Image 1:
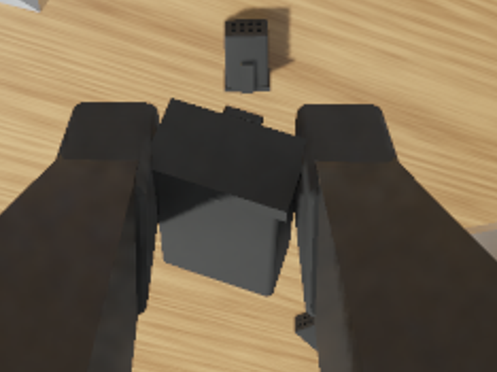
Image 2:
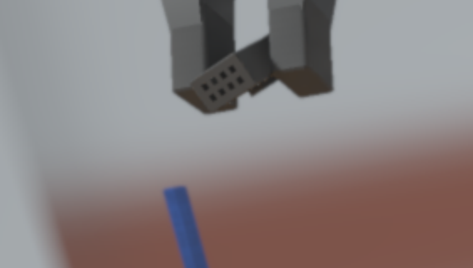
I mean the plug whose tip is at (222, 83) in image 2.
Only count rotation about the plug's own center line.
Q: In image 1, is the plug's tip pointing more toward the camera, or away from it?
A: away

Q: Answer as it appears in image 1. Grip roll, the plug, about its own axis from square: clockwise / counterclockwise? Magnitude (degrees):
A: clockwise, 19°

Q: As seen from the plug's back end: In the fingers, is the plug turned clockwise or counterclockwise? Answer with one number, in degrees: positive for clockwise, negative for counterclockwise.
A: +19
